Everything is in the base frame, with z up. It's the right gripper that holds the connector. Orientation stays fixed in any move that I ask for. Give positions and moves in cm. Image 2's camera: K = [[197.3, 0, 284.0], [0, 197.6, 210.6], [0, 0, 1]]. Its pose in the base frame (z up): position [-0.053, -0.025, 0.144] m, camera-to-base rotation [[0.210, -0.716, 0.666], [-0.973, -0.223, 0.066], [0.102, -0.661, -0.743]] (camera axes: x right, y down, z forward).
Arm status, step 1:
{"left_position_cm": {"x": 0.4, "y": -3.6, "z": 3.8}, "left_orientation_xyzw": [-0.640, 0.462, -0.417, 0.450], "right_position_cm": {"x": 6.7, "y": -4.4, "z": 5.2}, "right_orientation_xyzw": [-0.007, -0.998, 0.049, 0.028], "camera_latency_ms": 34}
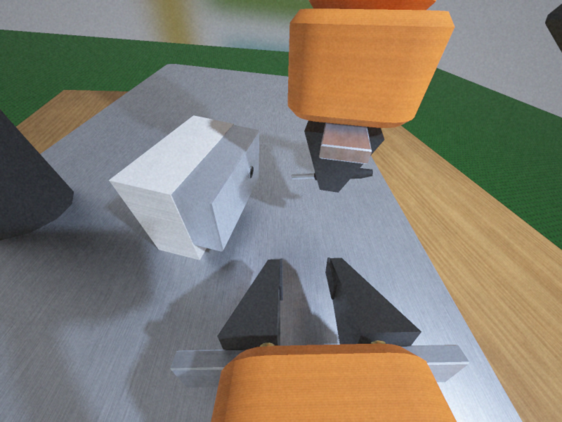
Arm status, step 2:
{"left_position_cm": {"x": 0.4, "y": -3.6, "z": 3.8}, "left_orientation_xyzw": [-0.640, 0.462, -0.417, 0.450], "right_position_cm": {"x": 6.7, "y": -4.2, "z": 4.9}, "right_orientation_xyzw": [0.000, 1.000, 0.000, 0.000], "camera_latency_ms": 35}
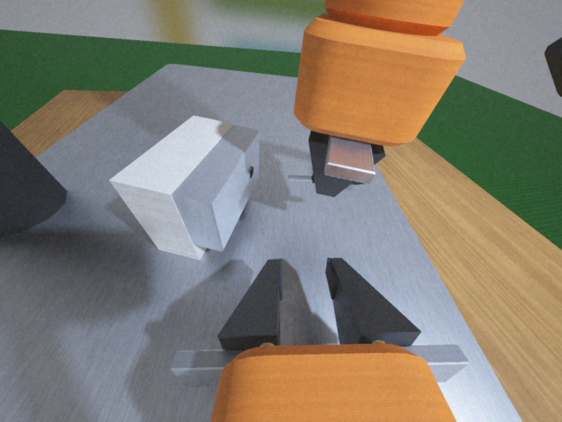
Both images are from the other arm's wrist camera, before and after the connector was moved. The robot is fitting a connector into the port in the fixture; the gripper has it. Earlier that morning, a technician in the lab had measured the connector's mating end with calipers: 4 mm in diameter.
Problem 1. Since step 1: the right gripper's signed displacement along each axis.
{"x": 0.0, "y": 0.2, "z": -0.3}
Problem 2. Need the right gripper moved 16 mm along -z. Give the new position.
{"x": 6.7, "y": -4.2, "z": 3.3}
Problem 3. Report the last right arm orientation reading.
[0.000, 1.000, 0.000, 0.000]
